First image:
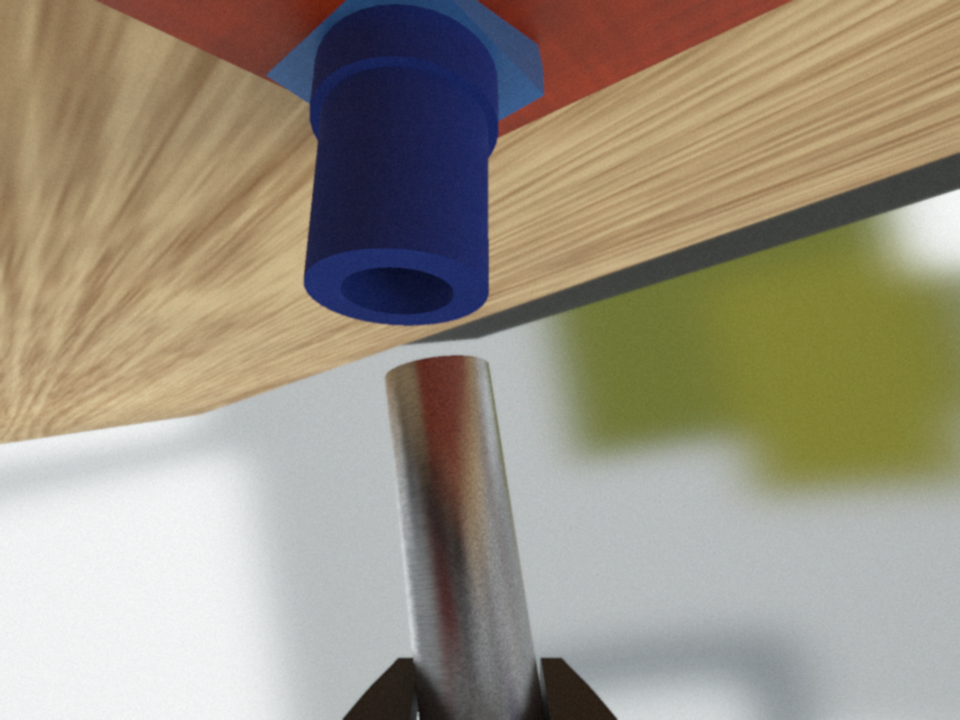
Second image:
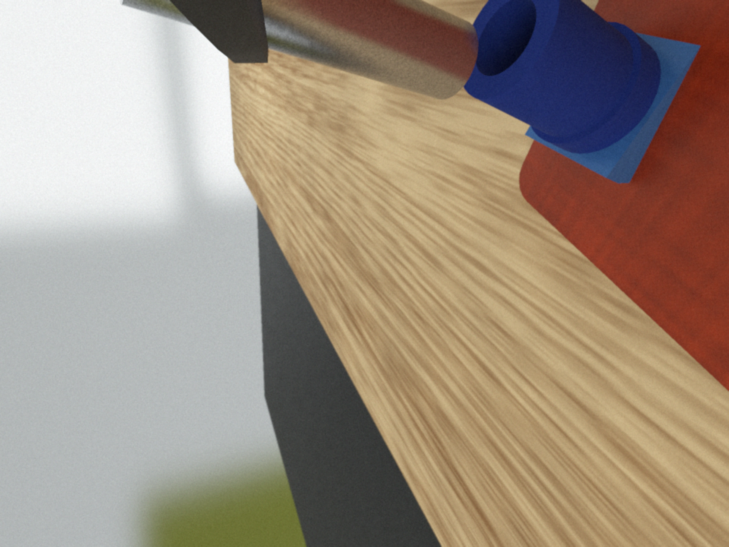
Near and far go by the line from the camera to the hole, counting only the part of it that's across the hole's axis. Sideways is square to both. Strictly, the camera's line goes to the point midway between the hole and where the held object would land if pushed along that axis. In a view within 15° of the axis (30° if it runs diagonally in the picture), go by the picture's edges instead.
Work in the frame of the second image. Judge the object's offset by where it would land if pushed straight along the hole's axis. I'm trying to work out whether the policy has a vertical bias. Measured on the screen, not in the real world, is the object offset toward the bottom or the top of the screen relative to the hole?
Bottom

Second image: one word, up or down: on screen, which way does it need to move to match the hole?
up

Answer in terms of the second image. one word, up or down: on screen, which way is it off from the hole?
down

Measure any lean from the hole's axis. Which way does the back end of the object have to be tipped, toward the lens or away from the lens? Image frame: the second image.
Away from the lens

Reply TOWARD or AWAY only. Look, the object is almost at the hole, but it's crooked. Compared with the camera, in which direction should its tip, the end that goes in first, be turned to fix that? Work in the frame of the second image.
TOWARD

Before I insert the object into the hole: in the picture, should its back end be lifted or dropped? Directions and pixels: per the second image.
Lifted

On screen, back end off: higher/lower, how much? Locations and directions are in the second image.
Lower, 5°

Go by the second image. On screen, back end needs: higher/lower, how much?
Higher, 5°
